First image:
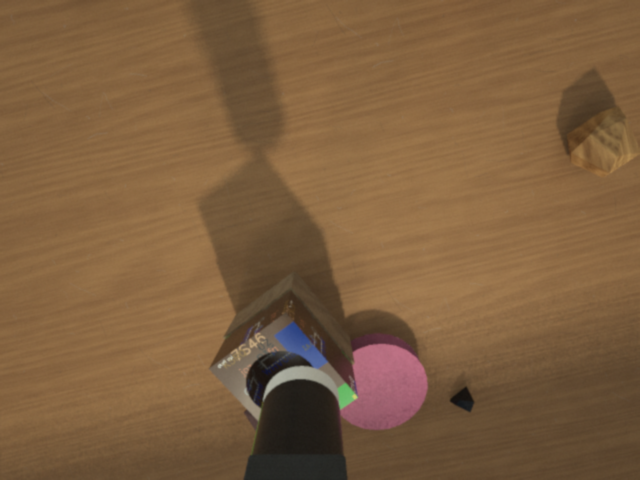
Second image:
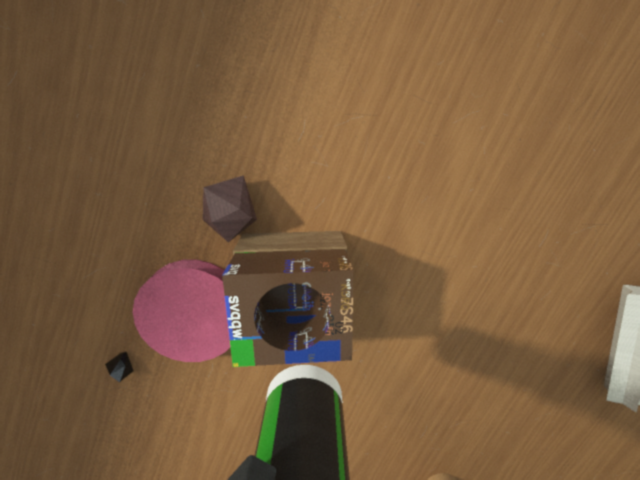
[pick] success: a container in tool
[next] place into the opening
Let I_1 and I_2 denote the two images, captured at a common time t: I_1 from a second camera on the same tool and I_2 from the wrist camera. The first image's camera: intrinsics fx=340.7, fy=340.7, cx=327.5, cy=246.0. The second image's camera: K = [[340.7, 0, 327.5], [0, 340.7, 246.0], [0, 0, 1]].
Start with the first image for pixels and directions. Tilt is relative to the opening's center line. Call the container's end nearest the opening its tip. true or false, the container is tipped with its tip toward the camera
true

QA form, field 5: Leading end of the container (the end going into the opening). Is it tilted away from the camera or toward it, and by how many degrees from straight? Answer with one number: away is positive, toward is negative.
-3°

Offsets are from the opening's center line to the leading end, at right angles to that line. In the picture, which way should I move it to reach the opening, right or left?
left

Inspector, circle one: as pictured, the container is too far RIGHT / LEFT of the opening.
Right

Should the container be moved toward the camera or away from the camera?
away from the camera

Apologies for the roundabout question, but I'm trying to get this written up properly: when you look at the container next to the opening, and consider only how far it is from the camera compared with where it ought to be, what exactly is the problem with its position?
It's too close to the camera

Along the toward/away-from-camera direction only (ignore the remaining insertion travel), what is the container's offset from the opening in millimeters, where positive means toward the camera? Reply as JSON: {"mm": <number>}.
{"mm": 17.4}
